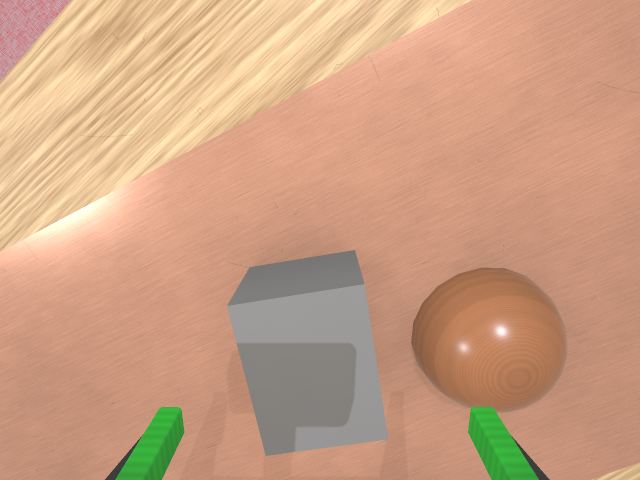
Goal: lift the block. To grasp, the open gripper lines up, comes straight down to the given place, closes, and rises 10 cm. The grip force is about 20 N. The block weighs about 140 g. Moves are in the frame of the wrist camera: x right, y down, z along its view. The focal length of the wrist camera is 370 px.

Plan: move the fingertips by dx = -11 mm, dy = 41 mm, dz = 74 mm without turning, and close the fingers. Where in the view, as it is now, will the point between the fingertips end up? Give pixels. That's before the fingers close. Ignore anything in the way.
[300, 429]

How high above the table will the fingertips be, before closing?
18 mm

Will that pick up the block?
No

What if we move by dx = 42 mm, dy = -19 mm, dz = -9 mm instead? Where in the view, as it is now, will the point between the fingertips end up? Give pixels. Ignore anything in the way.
[482, 364]

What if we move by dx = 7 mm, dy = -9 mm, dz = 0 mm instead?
[348, 388]

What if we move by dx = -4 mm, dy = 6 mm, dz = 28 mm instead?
[312, 400]

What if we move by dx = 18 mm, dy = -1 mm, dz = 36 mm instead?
[369, 371]

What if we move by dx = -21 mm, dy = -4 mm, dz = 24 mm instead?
[264, 376]

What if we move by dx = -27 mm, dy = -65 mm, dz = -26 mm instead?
[205, 182]

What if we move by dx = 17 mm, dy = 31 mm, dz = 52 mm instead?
[363, 431]

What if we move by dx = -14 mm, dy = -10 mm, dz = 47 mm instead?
[290, 341]
